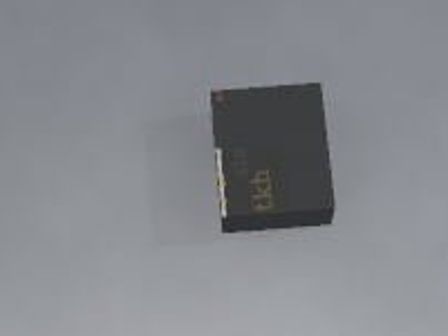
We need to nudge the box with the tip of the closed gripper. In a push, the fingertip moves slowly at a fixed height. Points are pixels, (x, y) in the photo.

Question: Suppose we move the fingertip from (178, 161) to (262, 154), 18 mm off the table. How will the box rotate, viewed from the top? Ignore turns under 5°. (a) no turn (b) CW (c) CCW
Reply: a
